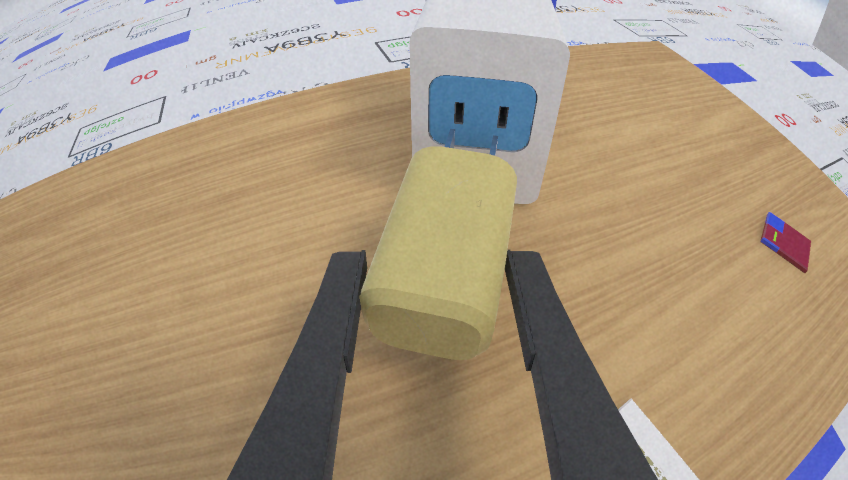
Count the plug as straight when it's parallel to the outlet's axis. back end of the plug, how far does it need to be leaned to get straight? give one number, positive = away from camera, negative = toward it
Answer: -3°
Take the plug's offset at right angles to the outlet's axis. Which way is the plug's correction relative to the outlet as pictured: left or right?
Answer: Right
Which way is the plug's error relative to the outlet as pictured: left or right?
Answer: Left
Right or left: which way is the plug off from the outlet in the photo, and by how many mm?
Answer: Left, 1.6 mm
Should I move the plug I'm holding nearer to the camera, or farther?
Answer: I should move it nearer.
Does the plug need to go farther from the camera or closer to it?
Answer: Closer to the camera, by 7.7 mm.
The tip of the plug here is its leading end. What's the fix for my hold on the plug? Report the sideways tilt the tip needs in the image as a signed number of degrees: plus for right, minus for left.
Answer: -6°
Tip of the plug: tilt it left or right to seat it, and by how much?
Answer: Left by 6°
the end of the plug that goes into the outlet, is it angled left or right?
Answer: right
